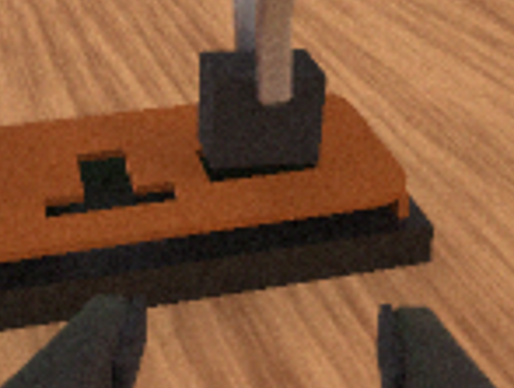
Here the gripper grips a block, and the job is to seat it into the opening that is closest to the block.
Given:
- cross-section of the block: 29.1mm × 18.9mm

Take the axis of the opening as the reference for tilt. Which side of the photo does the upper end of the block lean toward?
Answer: The right.
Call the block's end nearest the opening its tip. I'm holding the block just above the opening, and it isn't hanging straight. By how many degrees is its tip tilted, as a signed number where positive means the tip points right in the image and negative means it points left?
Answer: -4°
